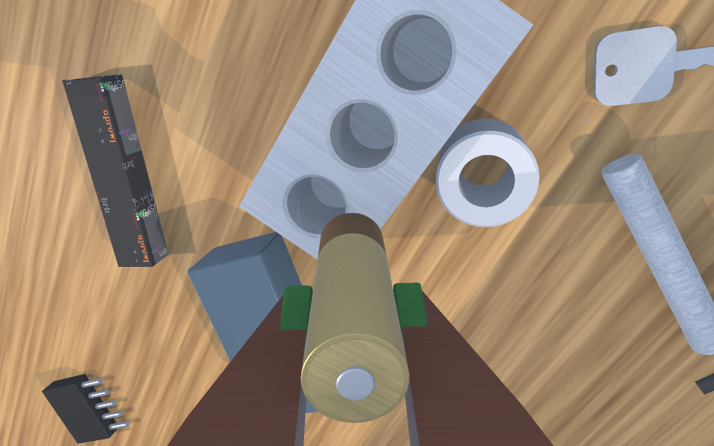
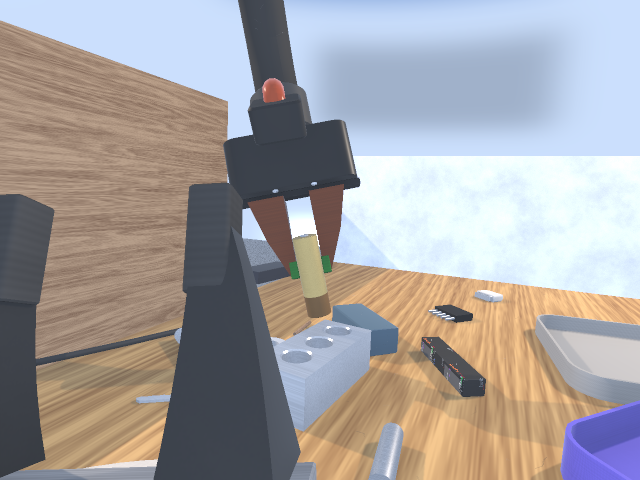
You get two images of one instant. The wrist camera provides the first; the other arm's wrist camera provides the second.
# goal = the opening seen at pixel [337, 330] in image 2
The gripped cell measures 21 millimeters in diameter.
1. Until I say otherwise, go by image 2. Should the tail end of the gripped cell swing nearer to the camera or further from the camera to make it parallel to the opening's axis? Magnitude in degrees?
2 deg further
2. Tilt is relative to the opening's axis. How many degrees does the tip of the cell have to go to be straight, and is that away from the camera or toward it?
2°, toward the camera
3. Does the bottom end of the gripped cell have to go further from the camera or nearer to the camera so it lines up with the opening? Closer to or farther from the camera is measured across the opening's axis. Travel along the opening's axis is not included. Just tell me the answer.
nearer
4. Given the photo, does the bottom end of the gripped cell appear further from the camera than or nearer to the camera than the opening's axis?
further
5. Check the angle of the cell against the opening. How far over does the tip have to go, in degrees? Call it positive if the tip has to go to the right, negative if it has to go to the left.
-13°
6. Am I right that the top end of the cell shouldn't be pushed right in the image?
No
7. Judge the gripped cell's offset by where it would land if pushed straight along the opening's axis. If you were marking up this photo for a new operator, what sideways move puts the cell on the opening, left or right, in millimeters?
Right, 17 mm
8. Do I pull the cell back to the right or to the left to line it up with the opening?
right
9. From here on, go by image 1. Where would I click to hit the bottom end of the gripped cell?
[351, 242]
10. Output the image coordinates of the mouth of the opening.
[315, 207]
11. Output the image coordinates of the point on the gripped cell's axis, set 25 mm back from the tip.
[352, 276]
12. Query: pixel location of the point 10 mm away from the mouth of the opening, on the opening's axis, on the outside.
[306, 217]
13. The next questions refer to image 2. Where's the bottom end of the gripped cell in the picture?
[319, 313]
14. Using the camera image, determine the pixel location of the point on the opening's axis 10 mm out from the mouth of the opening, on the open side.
[338, 319]
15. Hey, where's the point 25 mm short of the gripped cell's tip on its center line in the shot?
[314, 286]
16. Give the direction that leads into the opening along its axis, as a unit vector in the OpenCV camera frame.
[-0.04, 0.99, 0.12]
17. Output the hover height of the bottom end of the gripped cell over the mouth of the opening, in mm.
12
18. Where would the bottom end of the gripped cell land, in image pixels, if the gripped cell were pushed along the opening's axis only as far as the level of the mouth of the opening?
[319, 327]
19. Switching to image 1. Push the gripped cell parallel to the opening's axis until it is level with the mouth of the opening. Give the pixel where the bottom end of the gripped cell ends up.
[359, 228]
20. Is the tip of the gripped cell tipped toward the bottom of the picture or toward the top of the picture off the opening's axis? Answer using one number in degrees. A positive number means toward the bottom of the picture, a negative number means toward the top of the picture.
2
